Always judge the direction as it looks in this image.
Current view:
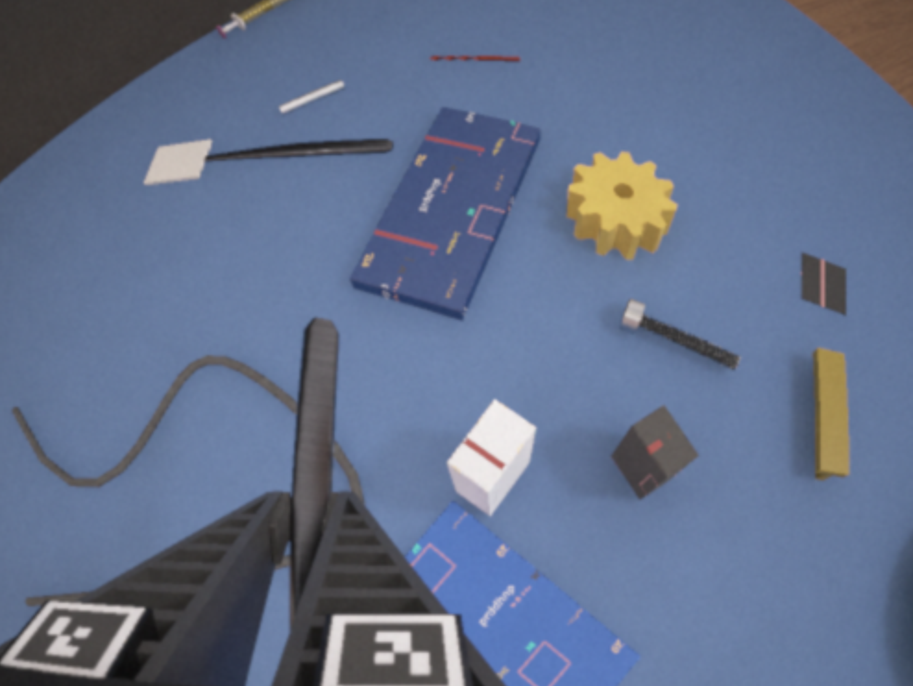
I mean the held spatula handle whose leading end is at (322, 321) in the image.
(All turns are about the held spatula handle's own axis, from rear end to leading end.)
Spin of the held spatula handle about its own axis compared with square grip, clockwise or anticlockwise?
Clockwise
